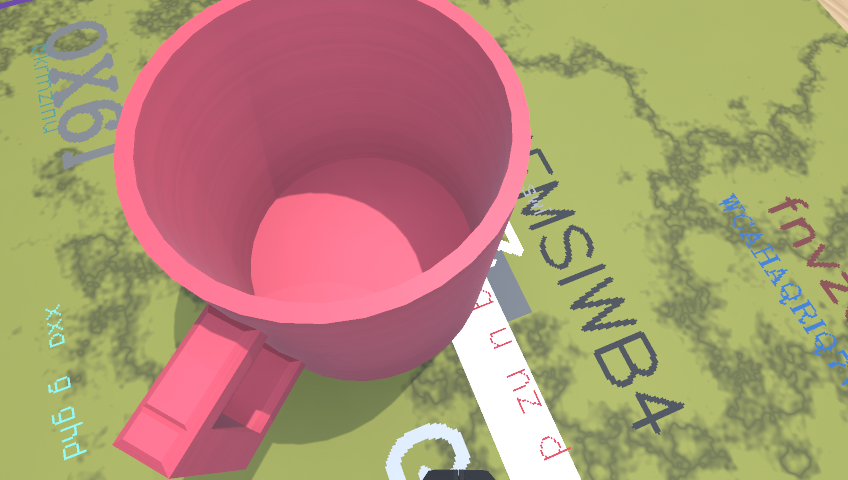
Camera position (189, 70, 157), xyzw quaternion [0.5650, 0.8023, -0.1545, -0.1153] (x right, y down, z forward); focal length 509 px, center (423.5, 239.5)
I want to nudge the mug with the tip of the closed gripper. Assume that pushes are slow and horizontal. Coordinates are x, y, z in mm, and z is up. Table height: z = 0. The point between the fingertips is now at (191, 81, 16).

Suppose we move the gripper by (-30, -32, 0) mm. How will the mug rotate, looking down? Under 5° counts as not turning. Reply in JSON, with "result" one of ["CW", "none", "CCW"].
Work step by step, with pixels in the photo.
The push goes from (457, 474) to (381, 320).
In the photo, it goes mostly up.
The center of mass is at (341, 235). Projected to the push's height, it's at (349, 256).
The push's line passes through the center of mass.
Pushing up, through the center of mass, slides it with almost no turn.
Answer: {"result": "none"}
